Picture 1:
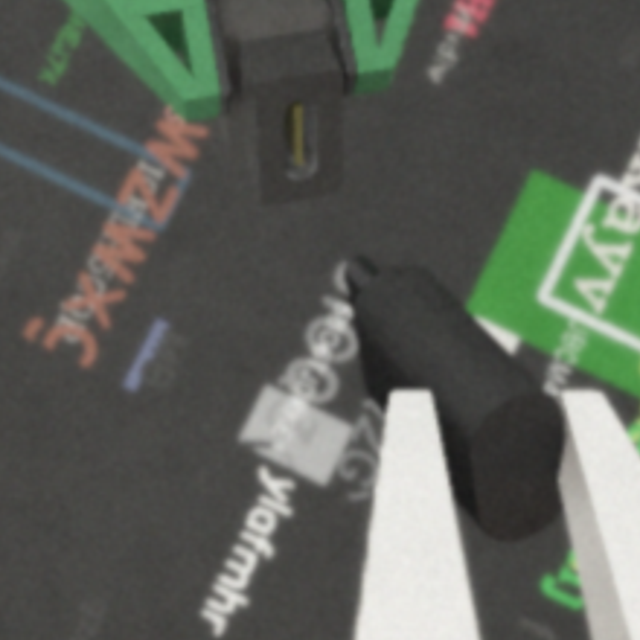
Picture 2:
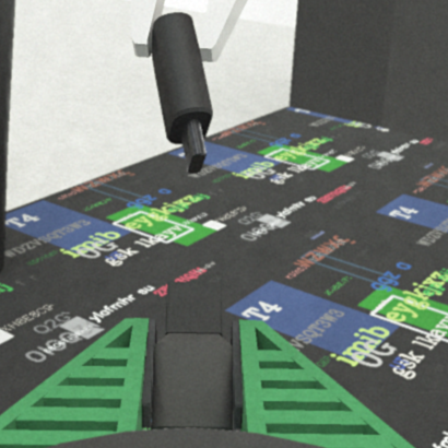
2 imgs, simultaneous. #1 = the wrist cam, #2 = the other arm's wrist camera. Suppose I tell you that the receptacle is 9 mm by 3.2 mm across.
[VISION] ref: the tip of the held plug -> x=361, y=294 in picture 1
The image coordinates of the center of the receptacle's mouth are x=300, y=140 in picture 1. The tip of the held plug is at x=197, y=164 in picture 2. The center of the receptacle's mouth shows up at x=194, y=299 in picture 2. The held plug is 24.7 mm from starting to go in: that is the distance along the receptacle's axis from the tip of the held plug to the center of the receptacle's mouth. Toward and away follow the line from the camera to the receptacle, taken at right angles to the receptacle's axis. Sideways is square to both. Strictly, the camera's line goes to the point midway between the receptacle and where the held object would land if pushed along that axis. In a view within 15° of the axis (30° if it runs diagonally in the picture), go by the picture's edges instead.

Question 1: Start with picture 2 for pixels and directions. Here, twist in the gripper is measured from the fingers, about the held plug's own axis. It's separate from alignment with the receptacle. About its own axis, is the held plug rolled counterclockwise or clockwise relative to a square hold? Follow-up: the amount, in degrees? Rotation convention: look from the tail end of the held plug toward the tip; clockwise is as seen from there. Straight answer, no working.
counterclockwise, 14°
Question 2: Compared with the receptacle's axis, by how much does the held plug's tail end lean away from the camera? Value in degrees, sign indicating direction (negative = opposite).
-7
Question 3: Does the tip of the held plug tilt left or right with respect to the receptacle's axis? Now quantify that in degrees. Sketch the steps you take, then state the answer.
Tip at x=197, y=164
20 mm back along its center line: x=177, y=65
If it were straight, that would be at x=199, y=70
The difference has a component of 21.7 px left
At about 5.47 px/mm, that's 21.7 / 5.47 = 4.0 mm
Its tail end leans asin(4.0 / 20) = 12° that way, so its tip points right
Answer: right, 12°
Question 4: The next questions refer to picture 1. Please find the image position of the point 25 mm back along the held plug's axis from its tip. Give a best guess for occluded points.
x=507, y=455
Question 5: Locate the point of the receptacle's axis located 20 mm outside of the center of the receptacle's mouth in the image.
x=348, y=261
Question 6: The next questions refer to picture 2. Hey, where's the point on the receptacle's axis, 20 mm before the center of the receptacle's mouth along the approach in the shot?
x=196, y=188
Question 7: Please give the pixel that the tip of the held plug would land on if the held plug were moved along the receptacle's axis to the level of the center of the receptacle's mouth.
x=194, y=299
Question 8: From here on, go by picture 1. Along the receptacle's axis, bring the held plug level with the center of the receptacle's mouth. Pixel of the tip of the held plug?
x=300, y=140
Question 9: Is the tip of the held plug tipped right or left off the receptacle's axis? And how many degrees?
left, 13°
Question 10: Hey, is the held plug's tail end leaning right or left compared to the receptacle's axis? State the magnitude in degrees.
right, 13°
